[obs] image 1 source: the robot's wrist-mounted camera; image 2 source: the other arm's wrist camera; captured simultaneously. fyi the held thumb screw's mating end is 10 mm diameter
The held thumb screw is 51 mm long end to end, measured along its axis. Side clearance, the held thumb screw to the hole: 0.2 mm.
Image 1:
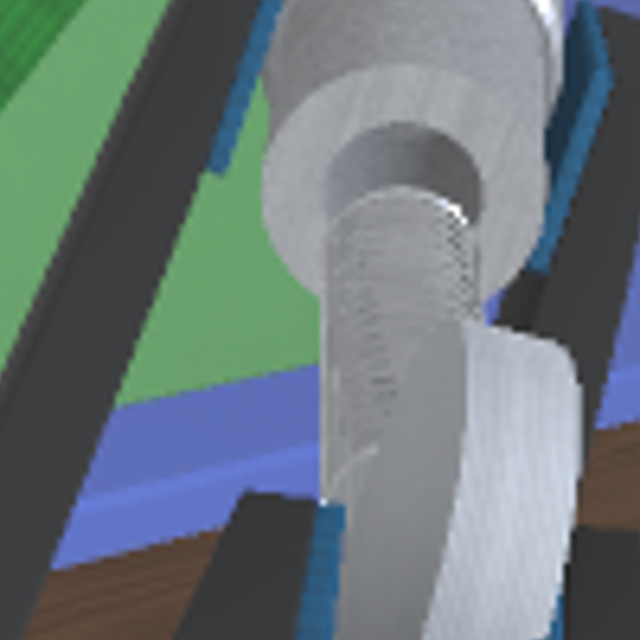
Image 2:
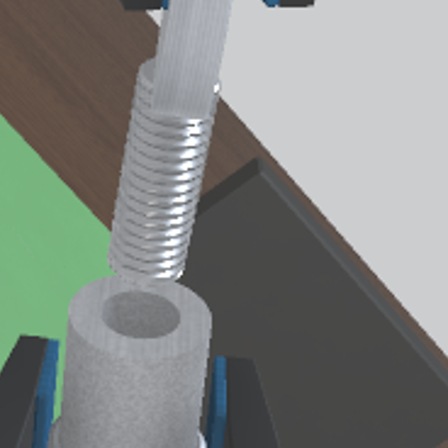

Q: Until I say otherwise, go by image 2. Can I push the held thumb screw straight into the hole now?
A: Not yet. Swing the held thumb screw's rear end 4° left and 3° farther from the camera, pivoting on its tip. Then slide it straight in.

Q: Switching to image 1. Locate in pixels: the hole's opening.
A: [403, 195]

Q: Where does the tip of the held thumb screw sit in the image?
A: [399, 251]

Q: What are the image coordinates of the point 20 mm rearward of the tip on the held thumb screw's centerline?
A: [406, 438]

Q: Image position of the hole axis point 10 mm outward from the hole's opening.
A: [399, 269]

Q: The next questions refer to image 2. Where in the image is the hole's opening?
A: [140, 314]

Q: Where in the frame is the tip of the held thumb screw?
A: [145, 264]

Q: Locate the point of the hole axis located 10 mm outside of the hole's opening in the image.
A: [147, 247]

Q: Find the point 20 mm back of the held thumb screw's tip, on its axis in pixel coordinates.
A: [170, 127]

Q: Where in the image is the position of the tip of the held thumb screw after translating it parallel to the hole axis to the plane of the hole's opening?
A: [140, 314]

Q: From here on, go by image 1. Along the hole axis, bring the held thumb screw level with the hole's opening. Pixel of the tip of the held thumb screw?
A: [402, 196]
